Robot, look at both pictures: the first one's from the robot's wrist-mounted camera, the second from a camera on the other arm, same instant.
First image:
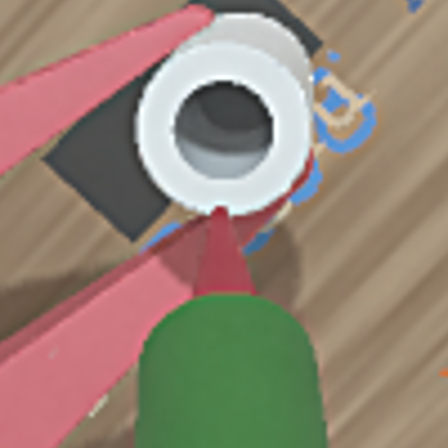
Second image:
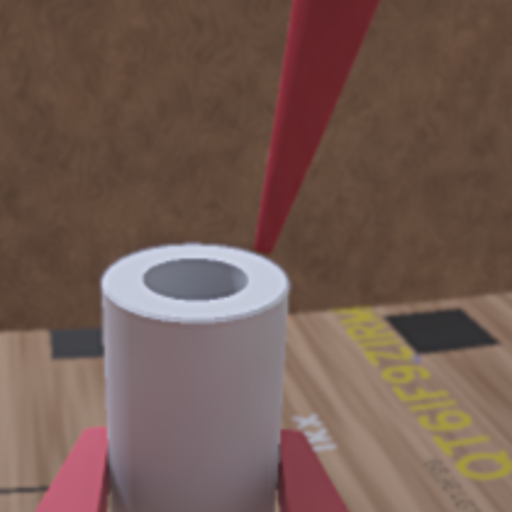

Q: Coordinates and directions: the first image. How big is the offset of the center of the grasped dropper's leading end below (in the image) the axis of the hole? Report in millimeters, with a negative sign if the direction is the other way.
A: 9.3
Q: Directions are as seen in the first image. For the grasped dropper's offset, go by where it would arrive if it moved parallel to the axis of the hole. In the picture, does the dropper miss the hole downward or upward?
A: It misses downward in the picture.
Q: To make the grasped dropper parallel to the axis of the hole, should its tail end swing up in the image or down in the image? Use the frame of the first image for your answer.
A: up
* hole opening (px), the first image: [223, 130]
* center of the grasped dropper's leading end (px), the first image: [219, 213]
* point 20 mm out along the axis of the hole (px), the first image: [213, 158]
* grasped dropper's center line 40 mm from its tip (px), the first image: [228, 377]
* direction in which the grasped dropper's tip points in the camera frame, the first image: [-0.04, -0.41, 0.91]
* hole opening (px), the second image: [195, 278]
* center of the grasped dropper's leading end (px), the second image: [263, 249]
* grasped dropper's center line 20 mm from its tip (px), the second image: [313, 78]
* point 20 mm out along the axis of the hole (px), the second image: [197, 113]
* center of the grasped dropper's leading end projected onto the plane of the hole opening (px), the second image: [261, 298]
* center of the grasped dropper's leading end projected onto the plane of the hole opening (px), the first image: [222, 203]
